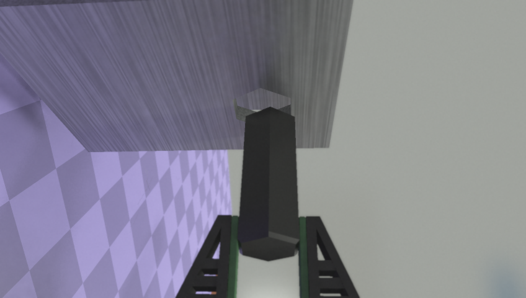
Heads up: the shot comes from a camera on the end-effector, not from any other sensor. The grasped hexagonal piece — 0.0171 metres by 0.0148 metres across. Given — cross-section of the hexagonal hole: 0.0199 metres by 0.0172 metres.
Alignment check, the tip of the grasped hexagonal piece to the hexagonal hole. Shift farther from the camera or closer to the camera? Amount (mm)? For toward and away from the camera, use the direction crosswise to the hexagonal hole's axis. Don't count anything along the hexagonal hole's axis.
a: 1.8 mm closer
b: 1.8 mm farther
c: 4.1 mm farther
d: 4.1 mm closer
d
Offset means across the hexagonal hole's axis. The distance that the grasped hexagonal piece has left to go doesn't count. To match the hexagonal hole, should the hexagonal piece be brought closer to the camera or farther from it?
Closer
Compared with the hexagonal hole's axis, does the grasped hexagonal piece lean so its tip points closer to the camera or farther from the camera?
farther
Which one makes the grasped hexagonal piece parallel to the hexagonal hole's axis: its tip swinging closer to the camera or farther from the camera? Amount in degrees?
closer, 7 degrees
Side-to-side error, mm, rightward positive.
2.4 mm
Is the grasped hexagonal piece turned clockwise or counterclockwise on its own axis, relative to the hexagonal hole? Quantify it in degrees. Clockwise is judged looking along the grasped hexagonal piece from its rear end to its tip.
clockwise, 3 degrees
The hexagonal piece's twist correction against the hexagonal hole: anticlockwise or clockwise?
The twist correction is anticlockwise.
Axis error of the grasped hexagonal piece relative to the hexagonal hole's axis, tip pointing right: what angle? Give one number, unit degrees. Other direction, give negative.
0
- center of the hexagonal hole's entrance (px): (262, 109)
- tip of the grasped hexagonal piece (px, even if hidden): (270, 123)
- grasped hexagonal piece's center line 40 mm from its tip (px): (268, 245)
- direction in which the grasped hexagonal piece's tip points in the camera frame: [0.02, -0.79, 0.61]
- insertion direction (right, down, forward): [0.02, -0.86, 0.51]
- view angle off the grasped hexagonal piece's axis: 48 degrees
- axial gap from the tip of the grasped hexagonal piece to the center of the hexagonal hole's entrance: 2.5 mm
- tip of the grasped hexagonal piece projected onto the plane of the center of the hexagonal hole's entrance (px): (270, 117)
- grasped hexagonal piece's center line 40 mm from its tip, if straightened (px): (269, 251)
